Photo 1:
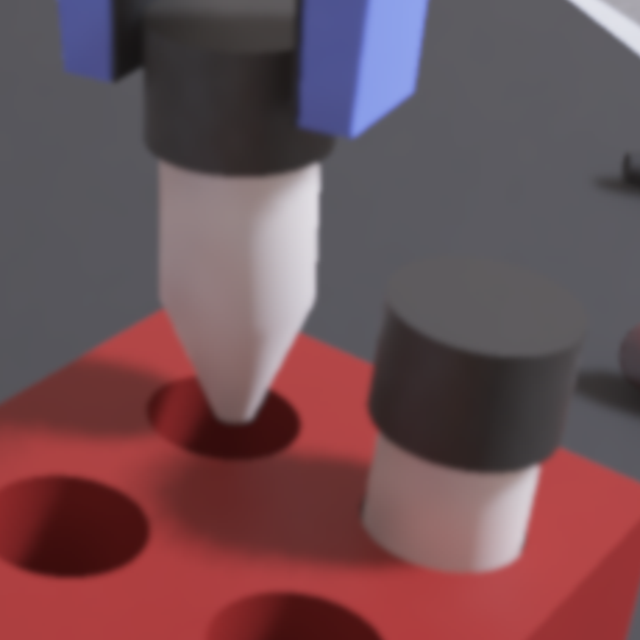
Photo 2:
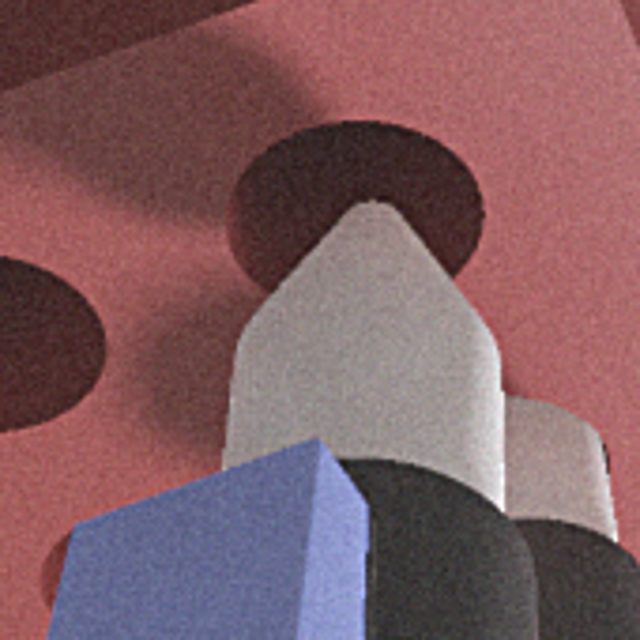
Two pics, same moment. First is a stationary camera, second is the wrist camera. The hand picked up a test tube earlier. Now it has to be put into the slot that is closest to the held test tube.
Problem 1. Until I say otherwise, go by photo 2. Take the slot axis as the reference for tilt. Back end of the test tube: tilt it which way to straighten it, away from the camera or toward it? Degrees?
Away from the camera, 4°

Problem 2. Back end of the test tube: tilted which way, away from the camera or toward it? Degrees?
Toward the camera, 4°

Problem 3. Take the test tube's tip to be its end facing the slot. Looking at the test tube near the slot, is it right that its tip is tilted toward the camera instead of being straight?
No

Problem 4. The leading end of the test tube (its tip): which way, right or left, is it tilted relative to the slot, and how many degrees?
Right, 4°

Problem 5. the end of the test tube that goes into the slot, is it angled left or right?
right

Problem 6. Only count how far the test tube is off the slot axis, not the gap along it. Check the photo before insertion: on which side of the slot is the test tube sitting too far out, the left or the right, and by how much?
The right, 1 mm
